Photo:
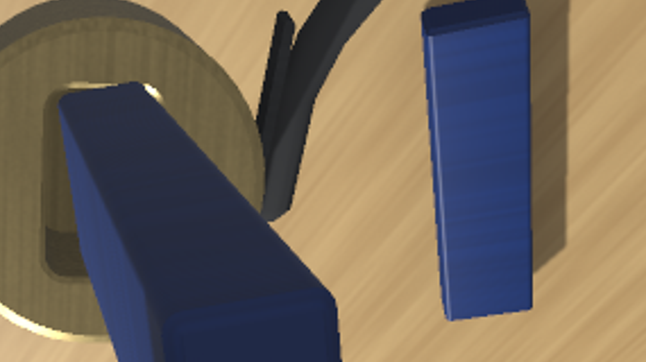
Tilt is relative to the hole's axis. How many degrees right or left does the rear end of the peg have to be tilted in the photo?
2° left.

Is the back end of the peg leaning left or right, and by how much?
Right, 2°

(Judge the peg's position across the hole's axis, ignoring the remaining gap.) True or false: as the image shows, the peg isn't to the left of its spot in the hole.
True

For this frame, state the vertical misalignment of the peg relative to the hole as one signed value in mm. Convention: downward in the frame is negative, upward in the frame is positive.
+2 mm

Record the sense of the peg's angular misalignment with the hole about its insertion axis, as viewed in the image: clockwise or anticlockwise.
anticlockwise

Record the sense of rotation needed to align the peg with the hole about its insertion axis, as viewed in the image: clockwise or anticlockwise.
clockwise

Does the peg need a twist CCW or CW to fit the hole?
It needs an 11° twist CW.
